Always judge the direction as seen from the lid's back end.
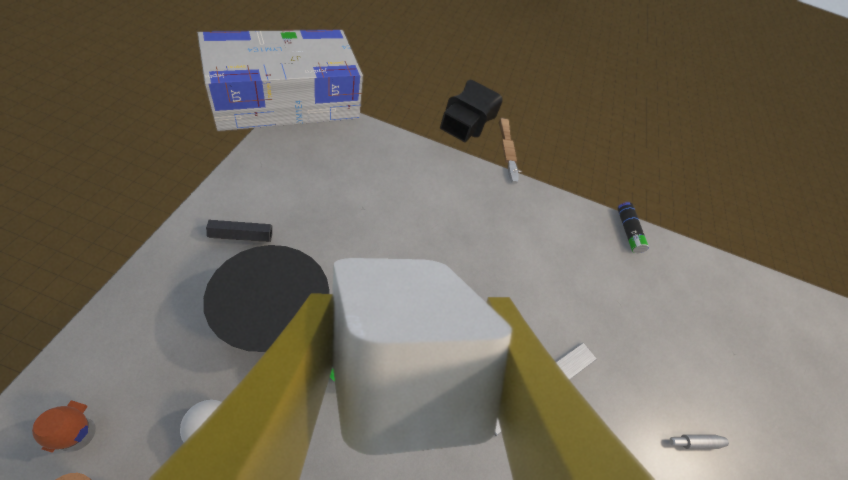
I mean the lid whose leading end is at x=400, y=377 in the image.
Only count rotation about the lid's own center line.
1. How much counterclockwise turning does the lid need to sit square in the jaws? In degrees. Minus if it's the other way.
-14.2
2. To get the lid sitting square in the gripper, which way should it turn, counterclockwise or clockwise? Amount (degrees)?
Clockwise, 14.2°
